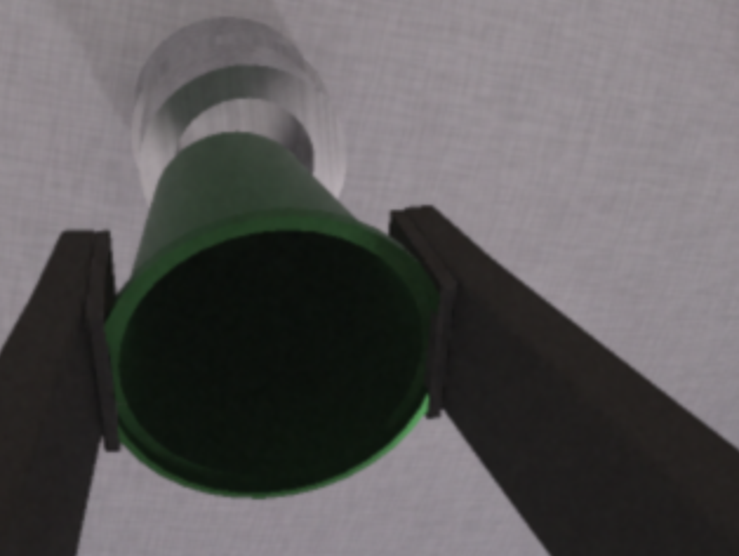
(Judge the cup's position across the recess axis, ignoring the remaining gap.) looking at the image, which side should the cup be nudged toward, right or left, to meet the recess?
right

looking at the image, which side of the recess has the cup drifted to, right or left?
left

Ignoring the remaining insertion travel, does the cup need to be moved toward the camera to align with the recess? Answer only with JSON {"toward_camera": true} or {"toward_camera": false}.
{"toward_camera": false}

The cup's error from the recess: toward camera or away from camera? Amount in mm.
Toward camera, 5.8 mm.

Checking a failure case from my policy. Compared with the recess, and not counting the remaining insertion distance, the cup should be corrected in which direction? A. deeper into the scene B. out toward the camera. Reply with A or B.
A
